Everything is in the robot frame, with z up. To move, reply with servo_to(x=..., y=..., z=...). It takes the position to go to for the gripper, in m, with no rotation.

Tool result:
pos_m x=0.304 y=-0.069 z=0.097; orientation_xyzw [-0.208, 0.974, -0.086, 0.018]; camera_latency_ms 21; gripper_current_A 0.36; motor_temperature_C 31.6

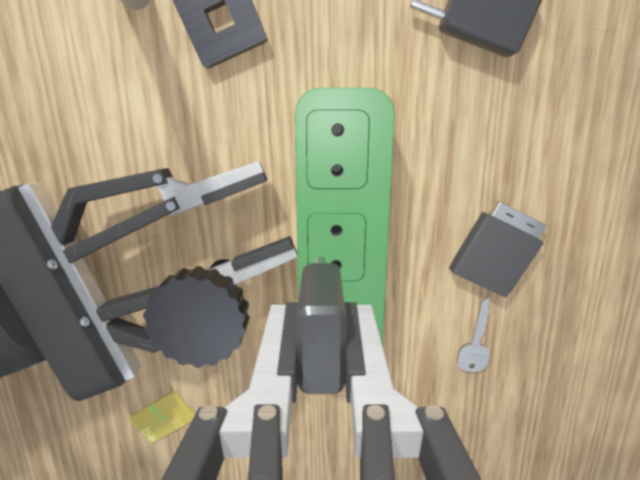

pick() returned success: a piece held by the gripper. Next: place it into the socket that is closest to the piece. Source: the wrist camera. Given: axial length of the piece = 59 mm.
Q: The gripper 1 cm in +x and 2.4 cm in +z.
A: servo_to(x=0.314, y=-0.069, z=0.121)
